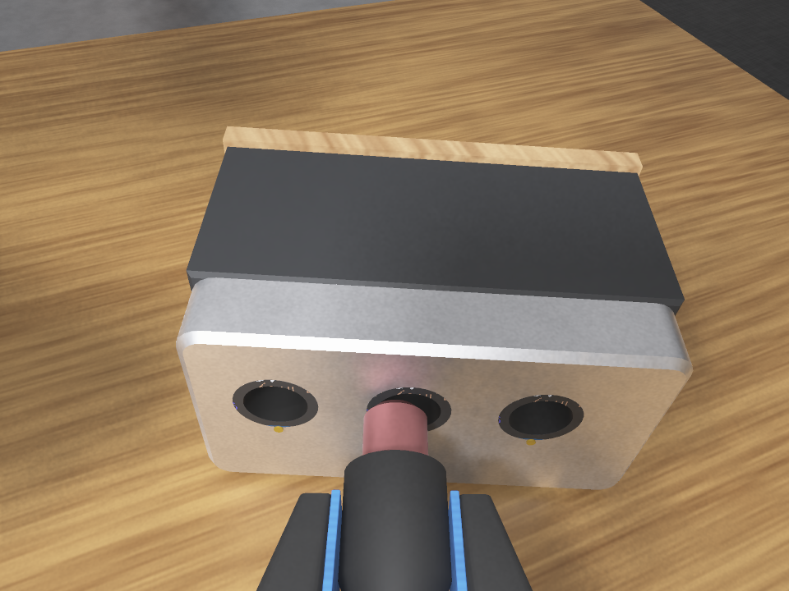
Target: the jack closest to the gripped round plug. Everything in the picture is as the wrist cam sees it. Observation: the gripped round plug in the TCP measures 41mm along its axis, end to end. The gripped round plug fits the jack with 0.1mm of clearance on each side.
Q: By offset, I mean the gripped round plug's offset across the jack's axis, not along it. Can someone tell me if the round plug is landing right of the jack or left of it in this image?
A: It's landing left of it.
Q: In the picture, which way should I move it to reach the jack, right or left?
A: right
